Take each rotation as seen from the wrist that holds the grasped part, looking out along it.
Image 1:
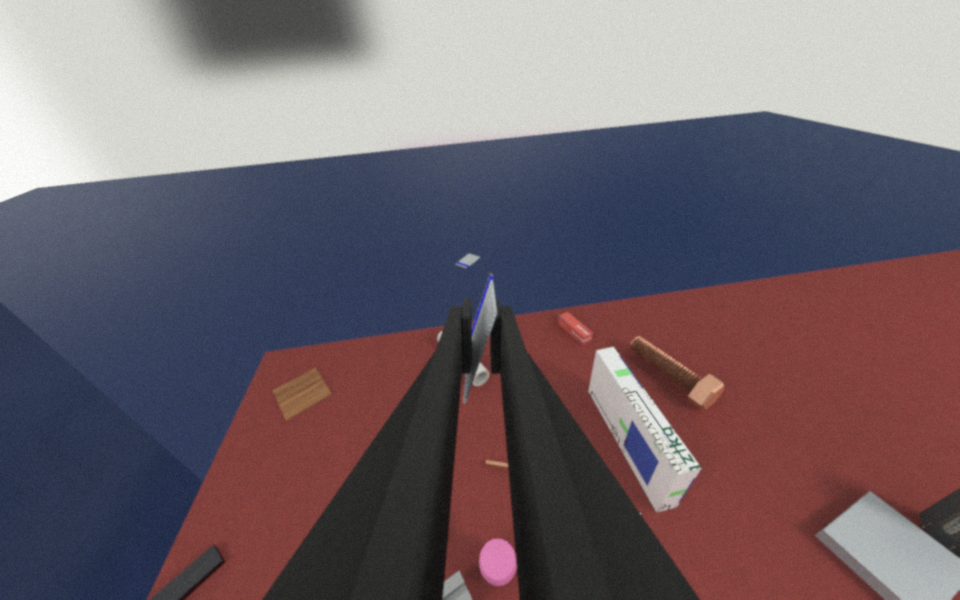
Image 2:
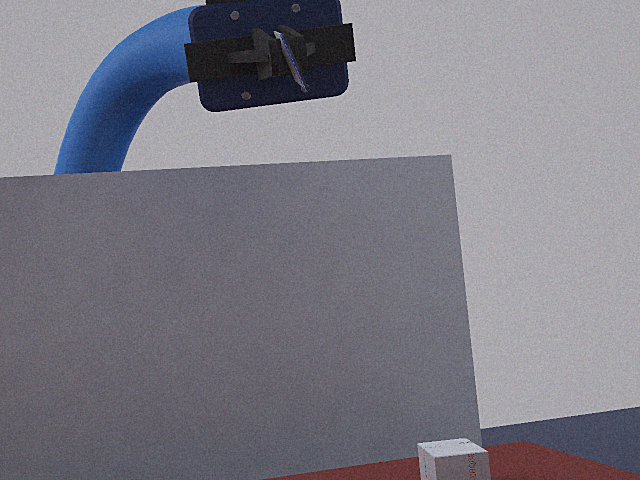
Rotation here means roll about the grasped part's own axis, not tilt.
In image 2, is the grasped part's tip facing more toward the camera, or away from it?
toward

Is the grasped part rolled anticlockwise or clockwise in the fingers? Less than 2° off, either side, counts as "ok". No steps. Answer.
clockwise

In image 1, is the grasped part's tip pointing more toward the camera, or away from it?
away
